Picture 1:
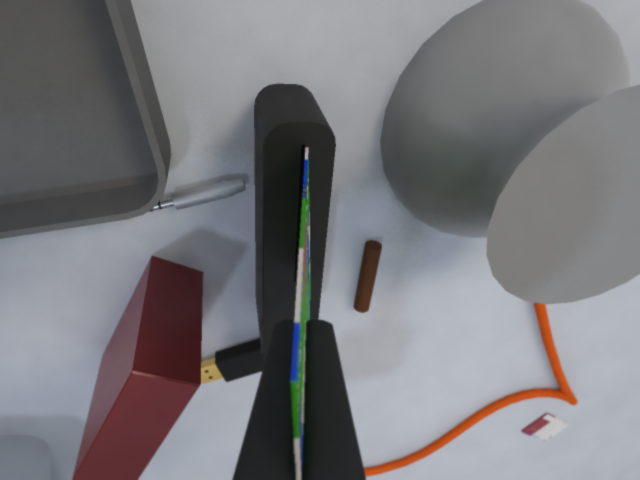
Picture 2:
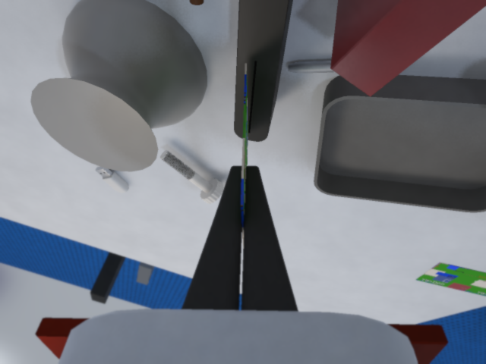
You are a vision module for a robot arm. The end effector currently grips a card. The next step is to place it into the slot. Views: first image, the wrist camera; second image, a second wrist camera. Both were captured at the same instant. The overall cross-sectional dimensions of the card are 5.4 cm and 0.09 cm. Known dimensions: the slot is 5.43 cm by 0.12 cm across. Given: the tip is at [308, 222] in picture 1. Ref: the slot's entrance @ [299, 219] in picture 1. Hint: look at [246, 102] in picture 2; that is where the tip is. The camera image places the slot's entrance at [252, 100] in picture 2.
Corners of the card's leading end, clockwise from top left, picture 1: [305, 151], [308, 151], [310, 281], [308, 281]
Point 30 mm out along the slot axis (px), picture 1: [315, 276]
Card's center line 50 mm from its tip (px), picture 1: [304, 332]
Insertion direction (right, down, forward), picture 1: [-0.19, -0.57, 0.80]
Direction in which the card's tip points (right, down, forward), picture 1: [0.00, -0.57, 0.82]
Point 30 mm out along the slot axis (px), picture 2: [241, 137]
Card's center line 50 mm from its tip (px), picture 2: [244, 171]
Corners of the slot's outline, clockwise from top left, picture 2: [254, 62], [256, 62], [250, 132], [248, 131]
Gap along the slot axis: 2.4 mm
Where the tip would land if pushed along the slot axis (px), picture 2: [247, 100]
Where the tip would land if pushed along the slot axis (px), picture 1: [307, 218]
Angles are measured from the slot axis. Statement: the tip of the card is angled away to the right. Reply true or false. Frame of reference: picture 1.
true
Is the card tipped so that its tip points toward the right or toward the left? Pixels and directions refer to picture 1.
Its tip points toward the right.
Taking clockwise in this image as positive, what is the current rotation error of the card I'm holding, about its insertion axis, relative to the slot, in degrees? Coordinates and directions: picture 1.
-4°
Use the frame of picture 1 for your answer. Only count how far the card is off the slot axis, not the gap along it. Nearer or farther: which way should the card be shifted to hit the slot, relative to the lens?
Nearer
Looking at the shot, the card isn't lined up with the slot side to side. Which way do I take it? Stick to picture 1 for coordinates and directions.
Left
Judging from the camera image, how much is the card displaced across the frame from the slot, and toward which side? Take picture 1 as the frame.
2.7 mm toward the right
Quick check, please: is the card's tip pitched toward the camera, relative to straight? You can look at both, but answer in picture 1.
No
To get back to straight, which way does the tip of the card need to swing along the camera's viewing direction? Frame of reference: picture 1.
Toward the camera
